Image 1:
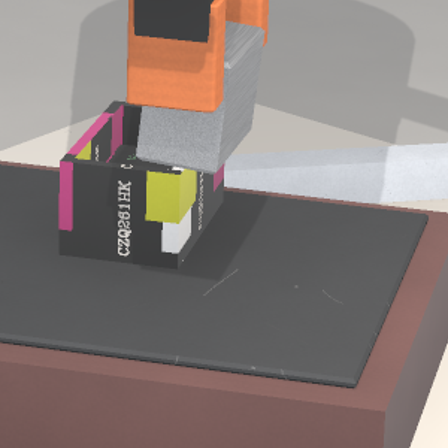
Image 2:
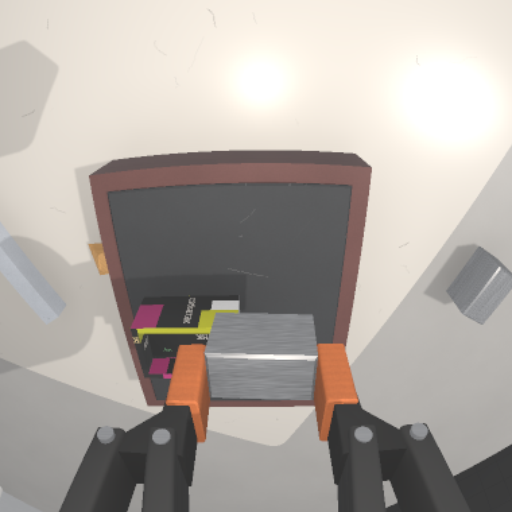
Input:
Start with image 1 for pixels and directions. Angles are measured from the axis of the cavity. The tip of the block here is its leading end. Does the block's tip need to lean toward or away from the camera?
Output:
It needs to lean away from the camera.
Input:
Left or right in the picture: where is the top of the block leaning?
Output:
Right
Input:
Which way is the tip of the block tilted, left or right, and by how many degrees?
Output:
Left, 6 degrees
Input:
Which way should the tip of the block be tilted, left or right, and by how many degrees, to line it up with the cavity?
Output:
Right, 6 degrees
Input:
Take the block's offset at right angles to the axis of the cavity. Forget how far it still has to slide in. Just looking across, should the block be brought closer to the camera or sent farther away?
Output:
farther away
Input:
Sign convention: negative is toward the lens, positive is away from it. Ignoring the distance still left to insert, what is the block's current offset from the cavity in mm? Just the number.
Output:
-37.4
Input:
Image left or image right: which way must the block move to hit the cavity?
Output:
Image left
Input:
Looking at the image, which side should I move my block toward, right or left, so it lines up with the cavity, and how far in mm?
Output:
Left, 11.5 mm
